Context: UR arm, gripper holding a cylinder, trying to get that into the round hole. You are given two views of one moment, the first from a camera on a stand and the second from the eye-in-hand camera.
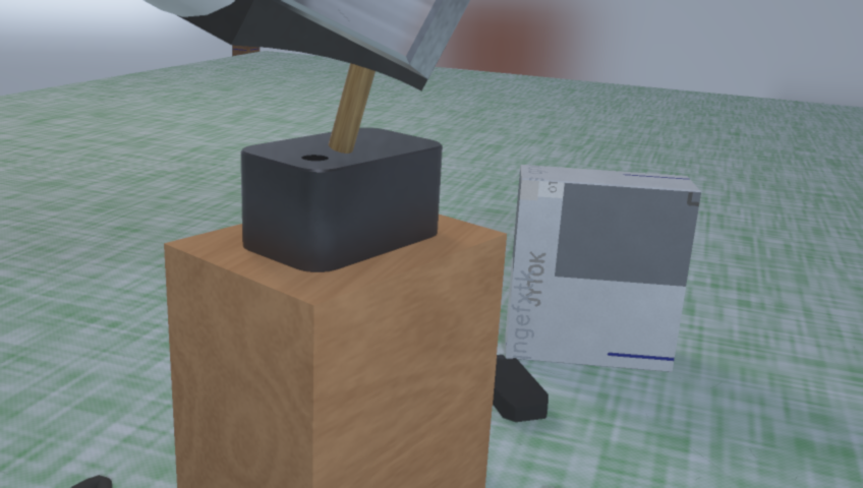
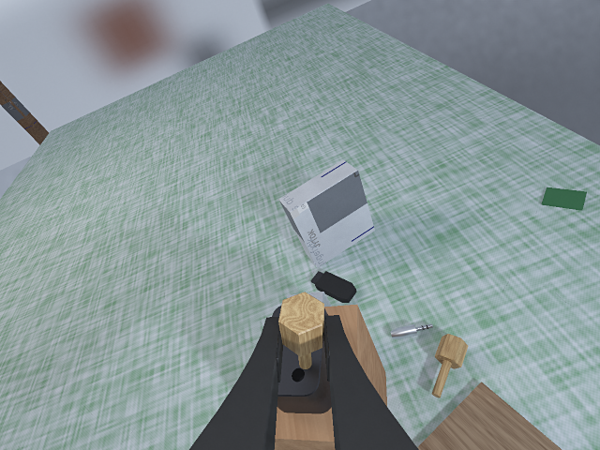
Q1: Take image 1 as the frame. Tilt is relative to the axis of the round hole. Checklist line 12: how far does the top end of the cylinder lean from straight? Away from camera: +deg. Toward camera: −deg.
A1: -10°
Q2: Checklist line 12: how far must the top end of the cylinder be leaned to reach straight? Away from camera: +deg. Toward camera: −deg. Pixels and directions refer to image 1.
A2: 10°
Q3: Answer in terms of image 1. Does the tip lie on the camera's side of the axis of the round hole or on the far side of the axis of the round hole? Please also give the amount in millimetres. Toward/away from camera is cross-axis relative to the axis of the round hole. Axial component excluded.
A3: 0 mm
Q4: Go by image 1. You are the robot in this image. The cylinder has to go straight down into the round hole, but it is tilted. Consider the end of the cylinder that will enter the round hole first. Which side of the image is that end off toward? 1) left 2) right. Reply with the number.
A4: 1
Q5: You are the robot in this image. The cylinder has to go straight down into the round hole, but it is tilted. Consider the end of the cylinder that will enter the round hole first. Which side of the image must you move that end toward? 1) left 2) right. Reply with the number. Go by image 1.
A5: 2
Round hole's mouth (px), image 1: (315,157)
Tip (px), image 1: (340,147)
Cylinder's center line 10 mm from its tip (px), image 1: (351,109)
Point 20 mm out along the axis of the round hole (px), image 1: (315,74)
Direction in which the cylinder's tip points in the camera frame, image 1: [-0.30, 0.84, 0.45]
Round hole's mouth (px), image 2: (298,374)
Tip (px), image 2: (305,363)
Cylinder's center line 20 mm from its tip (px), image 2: (304,343)
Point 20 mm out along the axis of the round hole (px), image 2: (283,357)
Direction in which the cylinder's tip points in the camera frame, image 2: [0.04, 0.72, 0.69]
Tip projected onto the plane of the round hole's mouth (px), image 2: (307,365)
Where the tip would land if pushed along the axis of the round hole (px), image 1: (340,158)
